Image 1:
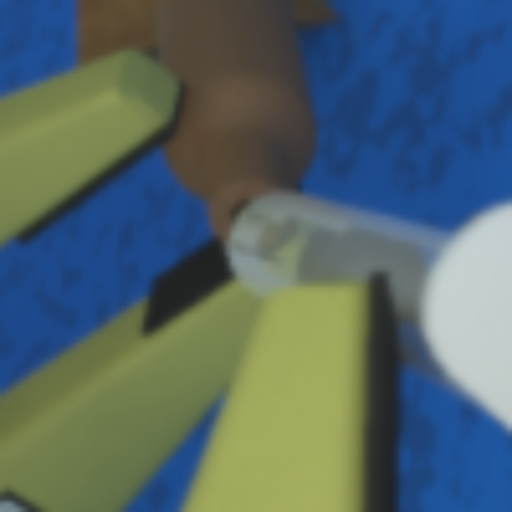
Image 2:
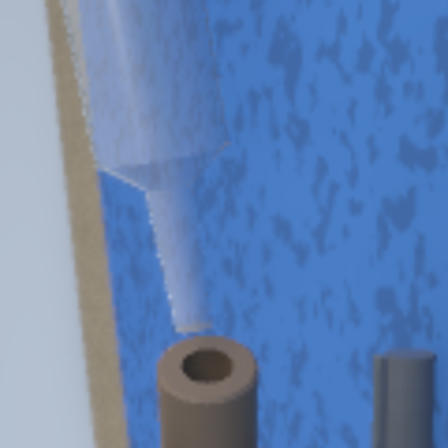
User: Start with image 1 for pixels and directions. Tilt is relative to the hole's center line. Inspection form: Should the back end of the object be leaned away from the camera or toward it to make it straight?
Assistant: The back end should be leaned 23° away from the camera.

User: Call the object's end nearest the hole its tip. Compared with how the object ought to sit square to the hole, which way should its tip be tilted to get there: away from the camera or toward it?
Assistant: Toward it

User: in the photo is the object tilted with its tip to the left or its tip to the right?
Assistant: left

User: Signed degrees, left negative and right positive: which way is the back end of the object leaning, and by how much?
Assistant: +14°

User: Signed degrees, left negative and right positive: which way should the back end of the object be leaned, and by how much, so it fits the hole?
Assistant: -14°

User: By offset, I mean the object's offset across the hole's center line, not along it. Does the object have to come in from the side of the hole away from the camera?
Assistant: No

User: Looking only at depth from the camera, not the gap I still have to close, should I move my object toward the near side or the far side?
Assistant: Toward the far side.

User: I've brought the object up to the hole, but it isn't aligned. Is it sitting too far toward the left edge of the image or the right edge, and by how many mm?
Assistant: The left edge, 0.8 mm
